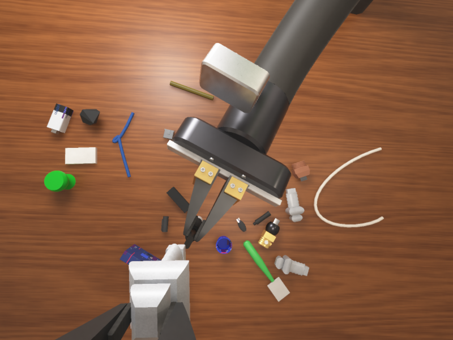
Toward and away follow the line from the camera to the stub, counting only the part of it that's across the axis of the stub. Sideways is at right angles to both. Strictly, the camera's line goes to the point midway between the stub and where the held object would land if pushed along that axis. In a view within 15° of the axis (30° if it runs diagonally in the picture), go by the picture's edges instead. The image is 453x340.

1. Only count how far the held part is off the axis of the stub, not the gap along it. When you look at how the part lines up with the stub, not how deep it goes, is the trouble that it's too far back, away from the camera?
No
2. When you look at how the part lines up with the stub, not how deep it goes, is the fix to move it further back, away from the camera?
Yes
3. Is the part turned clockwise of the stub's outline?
No.
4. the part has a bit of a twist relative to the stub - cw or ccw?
ccw
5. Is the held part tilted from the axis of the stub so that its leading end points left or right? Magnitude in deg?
0.0°
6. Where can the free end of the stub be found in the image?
(188, 242)
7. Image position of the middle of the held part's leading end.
(177, 257)
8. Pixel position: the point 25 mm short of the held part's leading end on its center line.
(169, 274)
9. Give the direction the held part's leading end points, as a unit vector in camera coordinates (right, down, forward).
[-0.01, -0.03, 1.00]
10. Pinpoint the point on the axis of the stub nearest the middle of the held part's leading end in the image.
(178, 265)
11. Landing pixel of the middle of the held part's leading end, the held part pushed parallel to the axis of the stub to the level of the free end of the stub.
(187, 236)
